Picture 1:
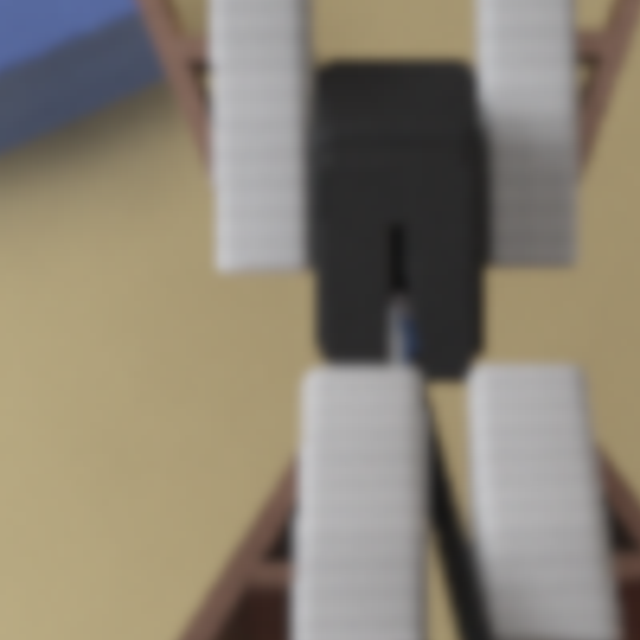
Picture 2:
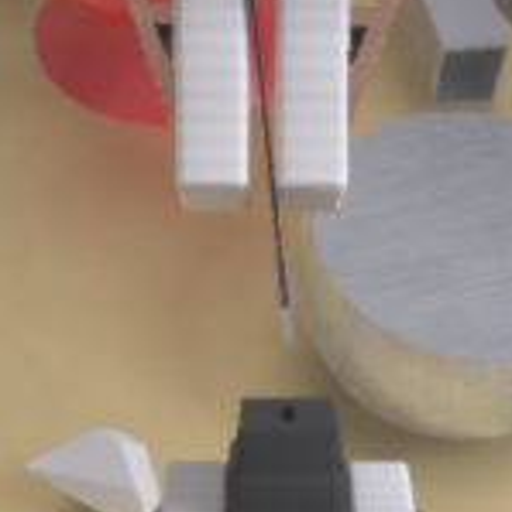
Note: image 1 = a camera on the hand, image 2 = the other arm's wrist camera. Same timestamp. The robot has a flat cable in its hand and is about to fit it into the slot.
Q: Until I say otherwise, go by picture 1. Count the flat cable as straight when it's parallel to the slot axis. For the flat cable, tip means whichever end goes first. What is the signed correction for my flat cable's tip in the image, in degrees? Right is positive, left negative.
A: 6°

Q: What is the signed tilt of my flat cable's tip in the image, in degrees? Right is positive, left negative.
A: -6°

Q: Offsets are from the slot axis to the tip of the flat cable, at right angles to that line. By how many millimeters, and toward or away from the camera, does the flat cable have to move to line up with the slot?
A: 1.6 mm toward the camera.

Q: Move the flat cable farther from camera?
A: No
